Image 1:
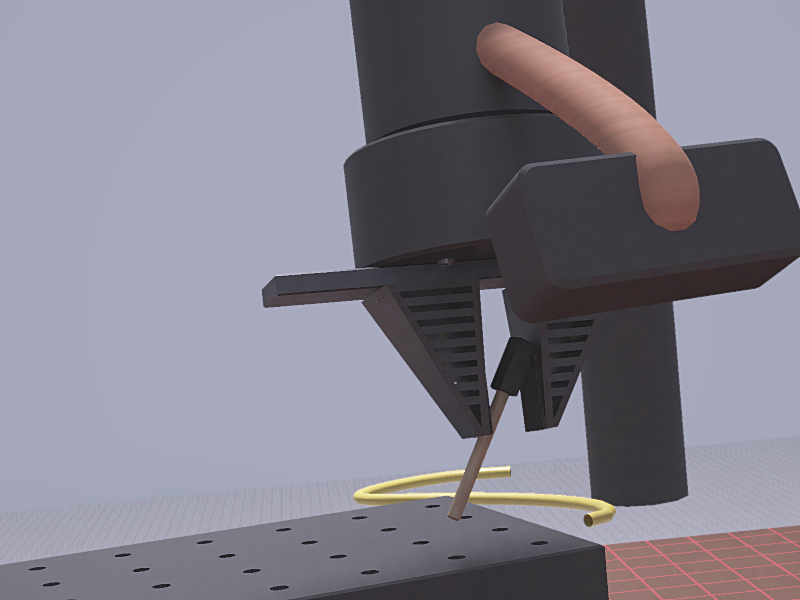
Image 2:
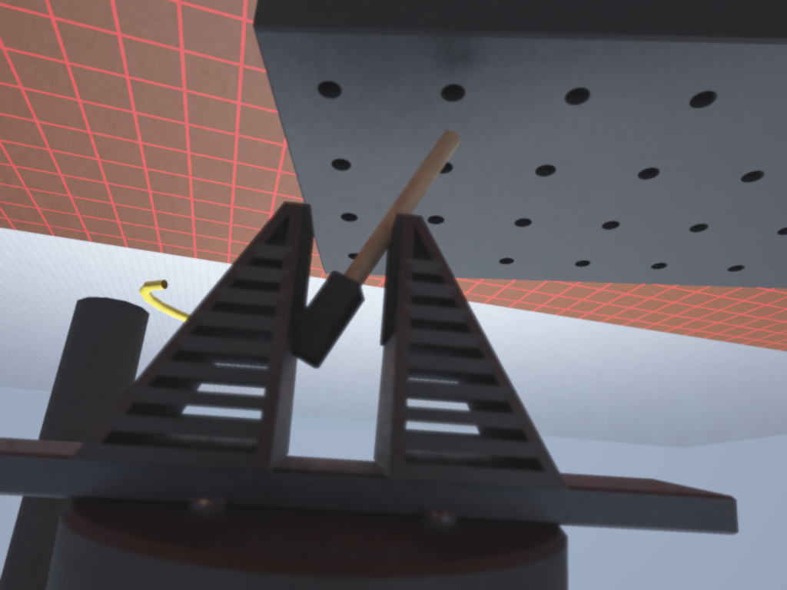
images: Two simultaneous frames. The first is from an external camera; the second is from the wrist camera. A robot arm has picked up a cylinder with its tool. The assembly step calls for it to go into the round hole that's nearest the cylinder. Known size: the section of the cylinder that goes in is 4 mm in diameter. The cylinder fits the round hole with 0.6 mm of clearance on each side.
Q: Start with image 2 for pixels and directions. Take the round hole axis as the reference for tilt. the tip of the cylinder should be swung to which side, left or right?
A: left

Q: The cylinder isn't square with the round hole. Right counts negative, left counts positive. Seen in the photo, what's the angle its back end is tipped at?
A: 29°
